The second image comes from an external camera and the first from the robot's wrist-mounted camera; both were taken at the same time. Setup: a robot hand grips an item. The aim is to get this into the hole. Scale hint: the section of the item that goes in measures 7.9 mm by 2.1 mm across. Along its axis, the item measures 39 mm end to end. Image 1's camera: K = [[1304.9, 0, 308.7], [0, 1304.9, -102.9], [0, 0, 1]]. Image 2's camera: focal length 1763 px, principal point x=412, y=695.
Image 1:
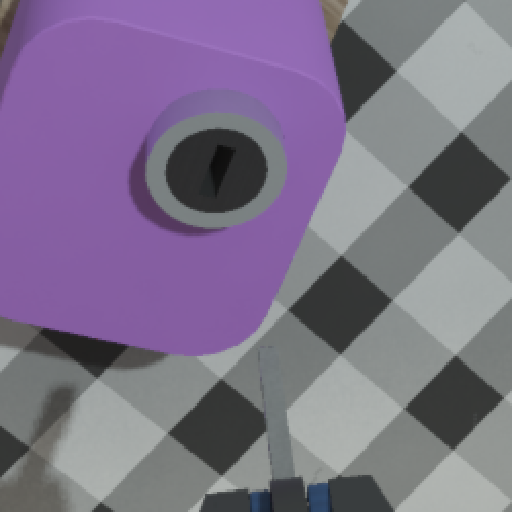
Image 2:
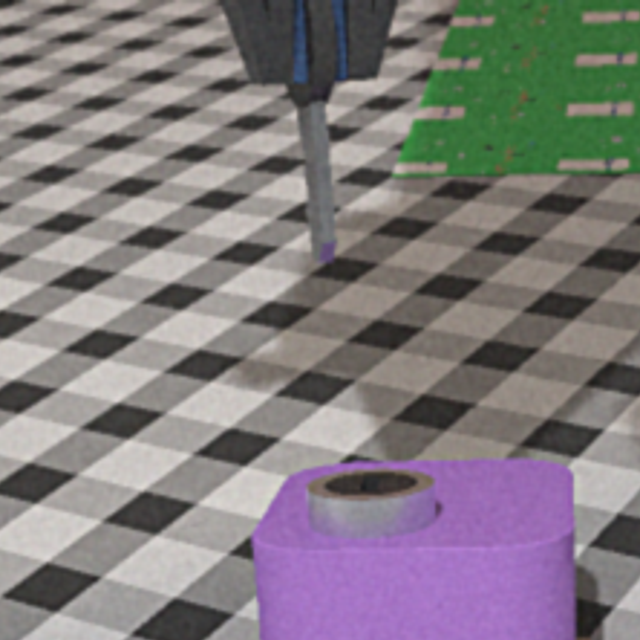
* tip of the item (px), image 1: x=267, y=354
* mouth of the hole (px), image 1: x=216, y=171
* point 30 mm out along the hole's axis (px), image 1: x=225, y=329
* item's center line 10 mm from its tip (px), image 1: x=276, y=422
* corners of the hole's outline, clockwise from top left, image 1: x=217, y=144, x=236, y=149, x=215, y=198, x=197, y=193
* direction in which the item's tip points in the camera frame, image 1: [-0.12, -0.41, 0.90]
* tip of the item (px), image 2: x=323, y=261
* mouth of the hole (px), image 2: x=370, y=483
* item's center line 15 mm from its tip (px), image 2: x=314, y=150
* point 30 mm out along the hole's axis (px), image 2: x=359, y=275
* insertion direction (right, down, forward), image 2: [0.04, 0.93, 0.36]
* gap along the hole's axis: 32 mm
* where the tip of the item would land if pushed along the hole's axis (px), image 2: x=336, y=483
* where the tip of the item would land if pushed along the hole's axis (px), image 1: x=250, y=183
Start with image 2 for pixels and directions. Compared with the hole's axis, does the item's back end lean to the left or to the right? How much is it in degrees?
1.4° left
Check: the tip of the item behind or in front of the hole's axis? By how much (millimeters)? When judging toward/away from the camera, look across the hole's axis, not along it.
1 mm behind
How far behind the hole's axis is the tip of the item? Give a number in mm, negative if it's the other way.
1
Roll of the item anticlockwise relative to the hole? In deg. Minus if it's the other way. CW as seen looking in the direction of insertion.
23.6
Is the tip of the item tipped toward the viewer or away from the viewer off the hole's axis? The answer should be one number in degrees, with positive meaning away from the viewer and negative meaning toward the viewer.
0.2
